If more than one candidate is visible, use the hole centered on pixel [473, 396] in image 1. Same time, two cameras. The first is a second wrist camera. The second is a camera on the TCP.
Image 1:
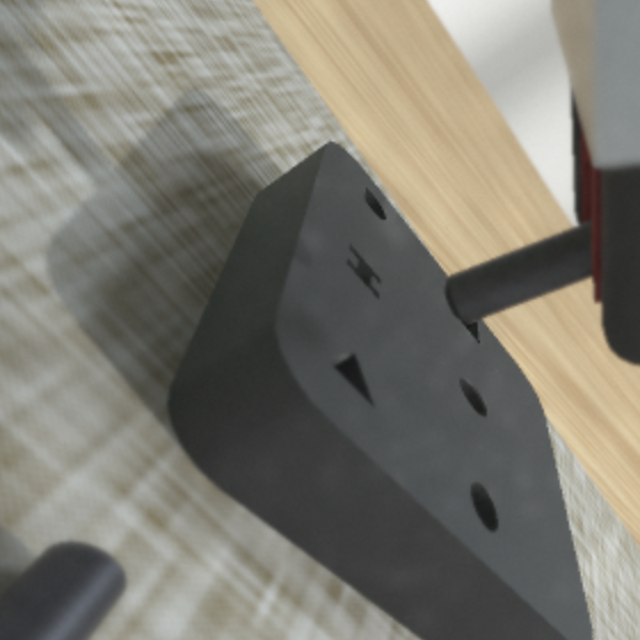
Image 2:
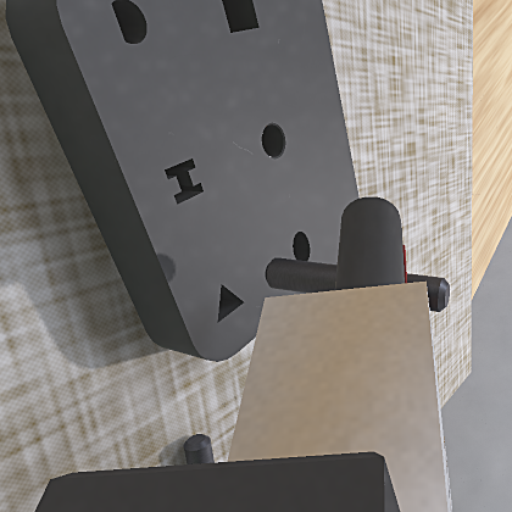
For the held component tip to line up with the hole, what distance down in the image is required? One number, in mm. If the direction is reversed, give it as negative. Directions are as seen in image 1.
+13.1
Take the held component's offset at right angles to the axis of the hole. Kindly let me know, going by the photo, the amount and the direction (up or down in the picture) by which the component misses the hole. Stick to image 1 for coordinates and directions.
Up, 13.1 mm
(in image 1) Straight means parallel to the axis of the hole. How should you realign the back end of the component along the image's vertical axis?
Tilt it up
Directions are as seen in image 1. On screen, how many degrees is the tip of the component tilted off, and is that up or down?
11°, up
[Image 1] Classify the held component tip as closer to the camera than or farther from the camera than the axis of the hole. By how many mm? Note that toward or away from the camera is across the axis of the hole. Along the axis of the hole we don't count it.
closer, 29.8 mm
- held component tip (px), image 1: [452, 302]
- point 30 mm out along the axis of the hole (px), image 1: [621, 305]
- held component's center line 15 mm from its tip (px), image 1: [560, 261]
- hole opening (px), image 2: [274, 140]
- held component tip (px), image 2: [270, 272]
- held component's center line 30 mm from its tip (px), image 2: [408, 290]
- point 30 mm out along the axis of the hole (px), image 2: [381, 138]
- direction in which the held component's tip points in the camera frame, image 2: [-0.94, -0.11, 0.32]
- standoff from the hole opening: 13.3 mm
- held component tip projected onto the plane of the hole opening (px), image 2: [225, 265]
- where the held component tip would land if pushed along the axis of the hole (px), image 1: [370, 355]
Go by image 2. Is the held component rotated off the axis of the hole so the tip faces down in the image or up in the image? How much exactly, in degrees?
up, 1°
